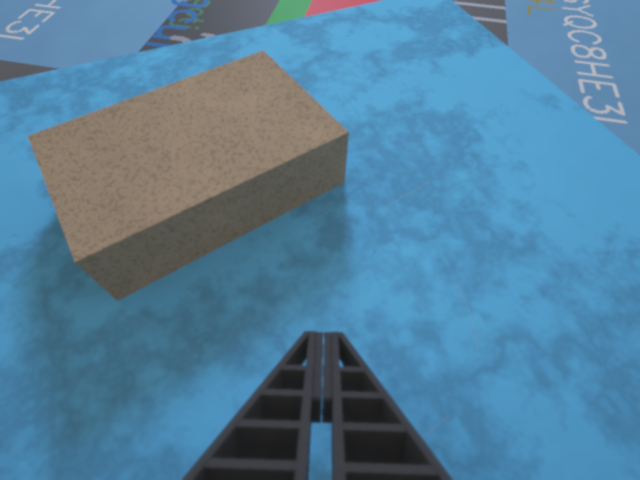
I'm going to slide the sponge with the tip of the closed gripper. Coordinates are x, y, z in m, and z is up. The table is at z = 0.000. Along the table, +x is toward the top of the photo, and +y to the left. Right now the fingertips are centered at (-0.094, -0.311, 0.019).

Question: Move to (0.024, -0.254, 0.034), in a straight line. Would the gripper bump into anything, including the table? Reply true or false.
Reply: true
